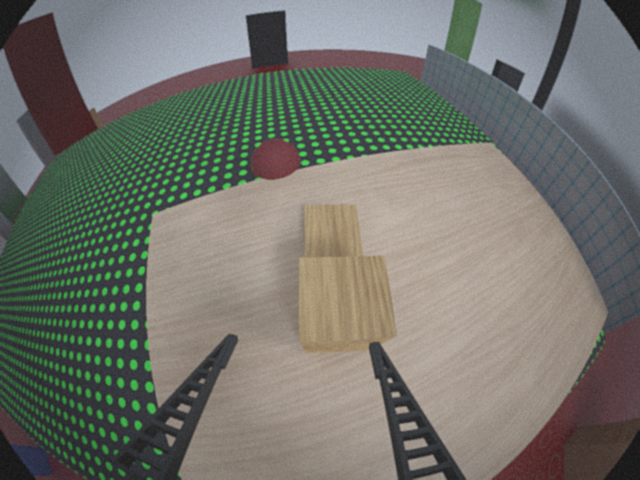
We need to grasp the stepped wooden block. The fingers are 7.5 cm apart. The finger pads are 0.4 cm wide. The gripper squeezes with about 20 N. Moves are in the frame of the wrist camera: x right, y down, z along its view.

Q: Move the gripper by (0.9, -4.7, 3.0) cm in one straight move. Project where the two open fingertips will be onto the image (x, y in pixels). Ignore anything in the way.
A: (262, 254) and (374, 258)

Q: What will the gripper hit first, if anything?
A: The stepped wooden block

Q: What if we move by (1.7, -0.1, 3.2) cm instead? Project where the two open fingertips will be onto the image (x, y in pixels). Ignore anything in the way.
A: (276, 319) and (383, 322)

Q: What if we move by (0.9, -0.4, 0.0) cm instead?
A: (251, 333) and (384, 338)

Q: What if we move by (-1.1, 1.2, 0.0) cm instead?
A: (223, 353) and (347, 364)

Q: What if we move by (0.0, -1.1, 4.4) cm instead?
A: (256, 300) and (357, 305)
